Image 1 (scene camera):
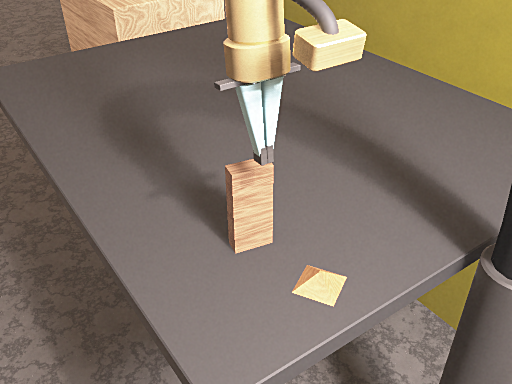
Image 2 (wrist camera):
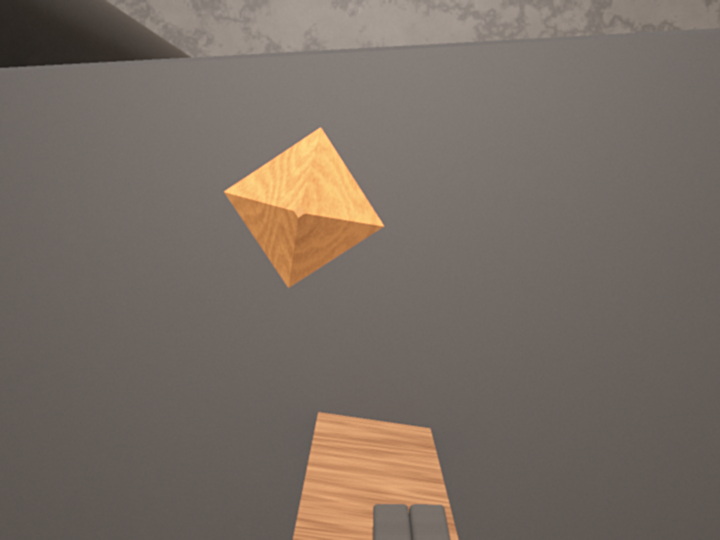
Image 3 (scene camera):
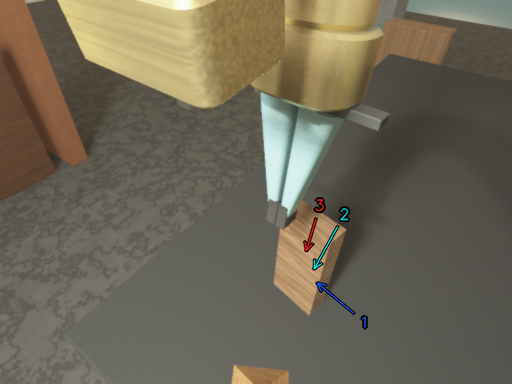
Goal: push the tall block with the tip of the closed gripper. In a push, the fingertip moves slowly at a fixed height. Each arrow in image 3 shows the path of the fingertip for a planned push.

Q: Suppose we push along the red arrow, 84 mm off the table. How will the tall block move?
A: It starts to tip over.
